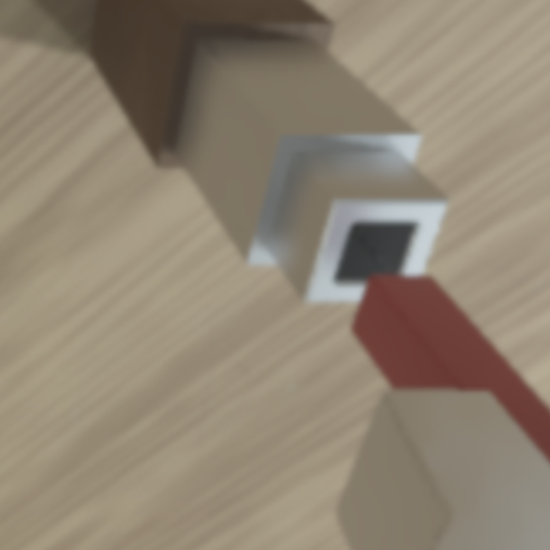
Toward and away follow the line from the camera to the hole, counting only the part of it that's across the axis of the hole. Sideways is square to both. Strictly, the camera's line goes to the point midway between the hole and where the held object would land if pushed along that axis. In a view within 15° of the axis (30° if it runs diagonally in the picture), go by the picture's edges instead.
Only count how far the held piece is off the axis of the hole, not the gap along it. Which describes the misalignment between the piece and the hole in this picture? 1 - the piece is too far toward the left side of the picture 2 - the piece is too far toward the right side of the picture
1

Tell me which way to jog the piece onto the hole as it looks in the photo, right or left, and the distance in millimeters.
Right, 2.0 millimeters

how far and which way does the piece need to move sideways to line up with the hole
2.0 mm right
